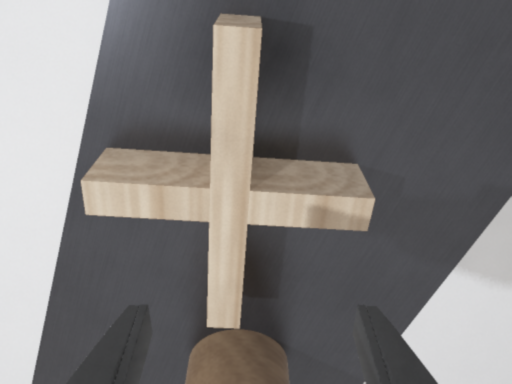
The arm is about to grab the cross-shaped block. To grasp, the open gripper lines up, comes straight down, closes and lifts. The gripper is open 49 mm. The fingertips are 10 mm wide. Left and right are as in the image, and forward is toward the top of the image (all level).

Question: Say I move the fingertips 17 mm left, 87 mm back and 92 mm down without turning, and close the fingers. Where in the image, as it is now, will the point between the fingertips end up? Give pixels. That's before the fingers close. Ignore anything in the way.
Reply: (222, 307)

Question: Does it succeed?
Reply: No.
